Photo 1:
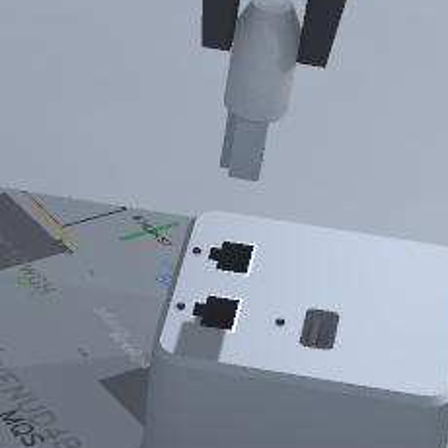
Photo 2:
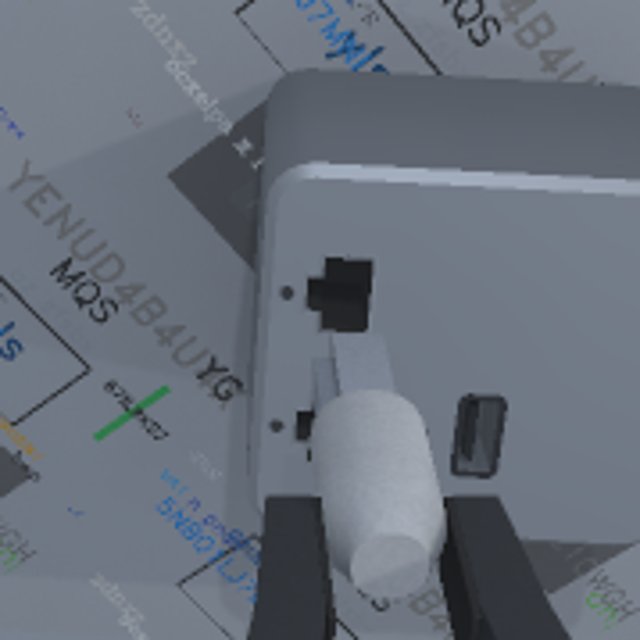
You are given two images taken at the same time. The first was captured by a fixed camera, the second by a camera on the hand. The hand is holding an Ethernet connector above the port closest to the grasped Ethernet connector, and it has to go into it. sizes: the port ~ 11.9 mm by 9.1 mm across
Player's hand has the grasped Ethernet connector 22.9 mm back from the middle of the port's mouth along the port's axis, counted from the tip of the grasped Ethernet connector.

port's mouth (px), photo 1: [234, 257]
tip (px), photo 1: [245, 166]
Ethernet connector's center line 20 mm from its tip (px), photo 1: [258, 86]
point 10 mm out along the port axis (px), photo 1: [239, 219]
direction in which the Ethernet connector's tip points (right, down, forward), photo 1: [-0.10, 0.84, 0.53]
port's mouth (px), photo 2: [346, 295]
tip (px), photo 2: [354, 372]
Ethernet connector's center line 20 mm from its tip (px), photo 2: [370, 460]
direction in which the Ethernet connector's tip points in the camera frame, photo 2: [0.00, -0.45, 0.89]
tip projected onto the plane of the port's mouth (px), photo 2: [347, 289]
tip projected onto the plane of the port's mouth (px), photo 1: [235, 255]
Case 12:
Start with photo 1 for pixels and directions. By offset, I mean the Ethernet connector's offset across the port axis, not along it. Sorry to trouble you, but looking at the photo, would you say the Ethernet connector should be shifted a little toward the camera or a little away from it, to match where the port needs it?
toward
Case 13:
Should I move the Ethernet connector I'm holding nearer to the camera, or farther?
I should move it nearer.
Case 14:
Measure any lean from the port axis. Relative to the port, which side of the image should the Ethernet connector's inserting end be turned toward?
Right
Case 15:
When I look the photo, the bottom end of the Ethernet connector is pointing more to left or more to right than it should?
left
